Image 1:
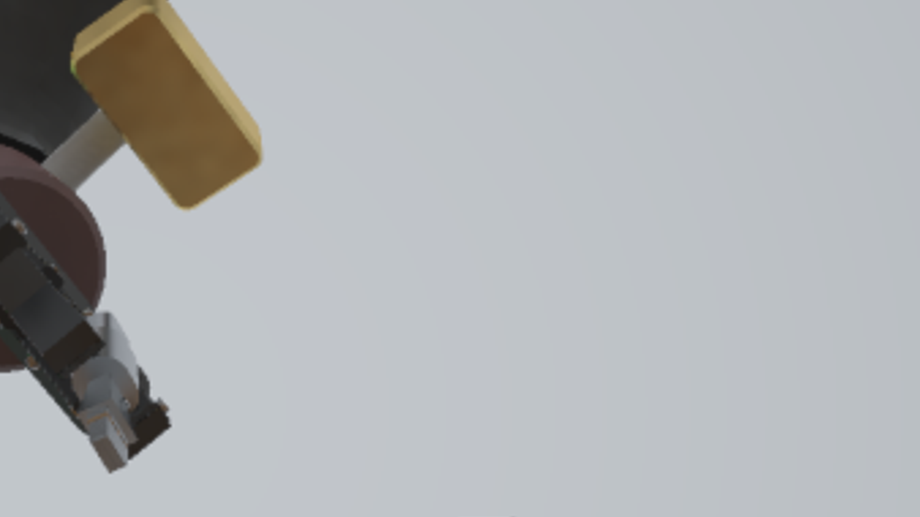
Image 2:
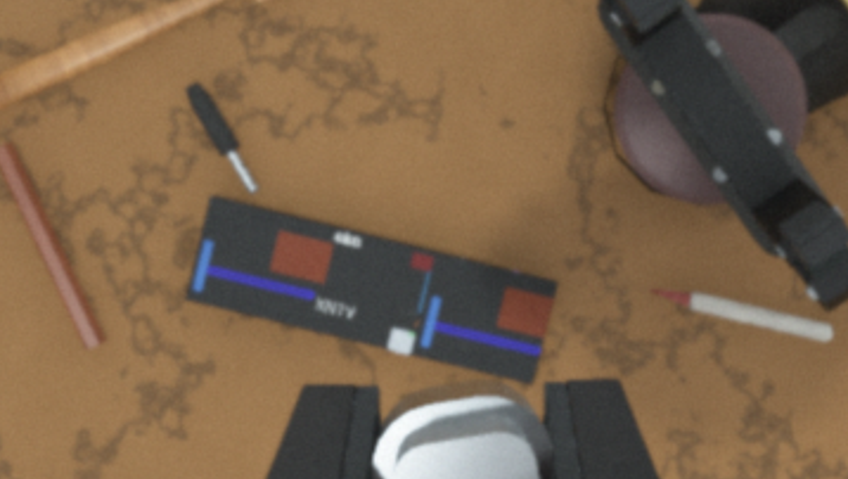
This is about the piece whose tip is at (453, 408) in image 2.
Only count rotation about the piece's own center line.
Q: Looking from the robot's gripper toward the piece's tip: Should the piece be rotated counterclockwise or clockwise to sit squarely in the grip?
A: Clockwise
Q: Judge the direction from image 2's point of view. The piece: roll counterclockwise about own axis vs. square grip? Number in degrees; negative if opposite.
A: 8
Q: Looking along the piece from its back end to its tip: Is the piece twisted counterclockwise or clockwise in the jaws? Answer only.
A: Counterclockwise
